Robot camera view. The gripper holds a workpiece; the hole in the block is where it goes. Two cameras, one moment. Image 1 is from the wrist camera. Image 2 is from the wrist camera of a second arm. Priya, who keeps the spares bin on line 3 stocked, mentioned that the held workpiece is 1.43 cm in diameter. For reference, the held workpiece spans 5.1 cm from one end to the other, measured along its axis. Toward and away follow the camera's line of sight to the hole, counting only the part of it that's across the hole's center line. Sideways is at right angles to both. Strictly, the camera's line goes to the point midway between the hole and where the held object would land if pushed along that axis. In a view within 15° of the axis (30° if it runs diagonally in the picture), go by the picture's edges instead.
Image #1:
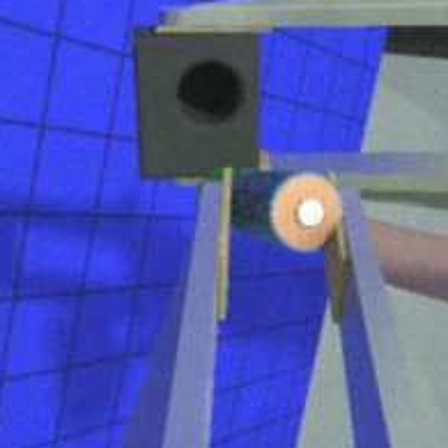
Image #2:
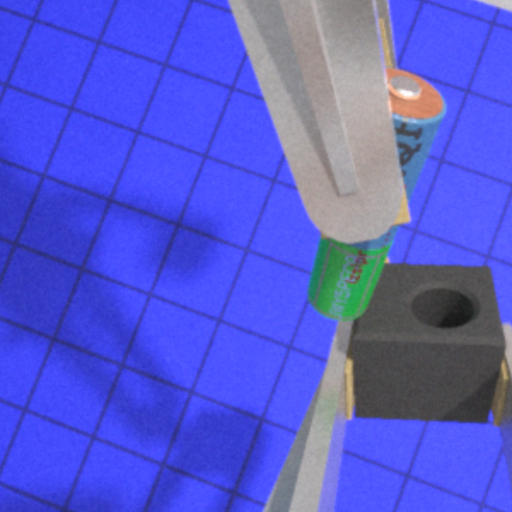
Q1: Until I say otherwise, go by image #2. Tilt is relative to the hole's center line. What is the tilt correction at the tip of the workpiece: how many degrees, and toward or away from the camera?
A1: 11.3° toward the camera
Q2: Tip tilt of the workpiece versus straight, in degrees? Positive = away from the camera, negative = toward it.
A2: +11.3°
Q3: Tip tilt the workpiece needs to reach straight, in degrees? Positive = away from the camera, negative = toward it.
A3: -11.3°
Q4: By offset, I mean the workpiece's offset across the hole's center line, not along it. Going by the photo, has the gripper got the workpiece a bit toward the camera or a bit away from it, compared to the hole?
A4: A bit toward the camera, 2.4 mm.
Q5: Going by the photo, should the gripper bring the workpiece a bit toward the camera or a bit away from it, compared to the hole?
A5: A bit away from the camera, 2.4 mm.
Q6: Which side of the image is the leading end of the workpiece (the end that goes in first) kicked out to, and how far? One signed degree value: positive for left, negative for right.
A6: 15.5°
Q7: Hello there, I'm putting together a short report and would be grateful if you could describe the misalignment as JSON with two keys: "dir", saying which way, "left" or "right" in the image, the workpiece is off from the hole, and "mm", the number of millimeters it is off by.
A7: {"dir": "left", "mm": 24.7}
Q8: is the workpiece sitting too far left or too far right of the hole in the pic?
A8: too far left
